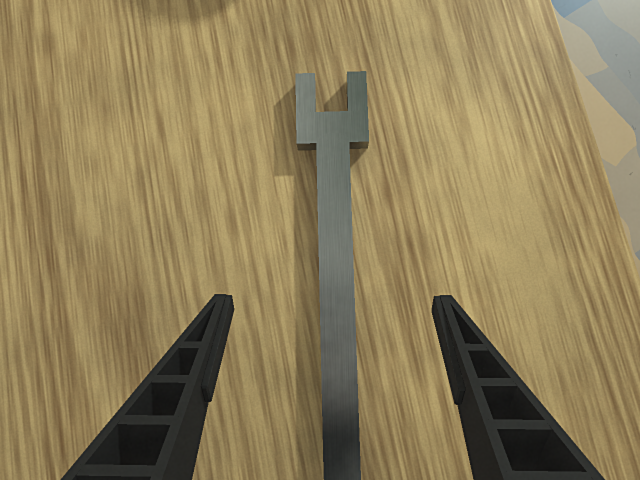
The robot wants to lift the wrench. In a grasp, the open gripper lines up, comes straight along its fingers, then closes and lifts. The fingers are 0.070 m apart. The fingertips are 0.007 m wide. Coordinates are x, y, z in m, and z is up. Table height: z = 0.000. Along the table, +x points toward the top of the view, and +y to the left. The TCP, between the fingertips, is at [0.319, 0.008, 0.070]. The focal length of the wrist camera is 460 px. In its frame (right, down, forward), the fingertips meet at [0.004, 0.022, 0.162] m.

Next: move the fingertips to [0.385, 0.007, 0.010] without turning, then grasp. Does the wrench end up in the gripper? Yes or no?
Yes

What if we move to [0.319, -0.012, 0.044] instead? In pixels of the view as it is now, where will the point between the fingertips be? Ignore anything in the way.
[380, 303]

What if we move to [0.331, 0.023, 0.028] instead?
[296, 277]

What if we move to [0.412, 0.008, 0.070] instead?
[331, 58]
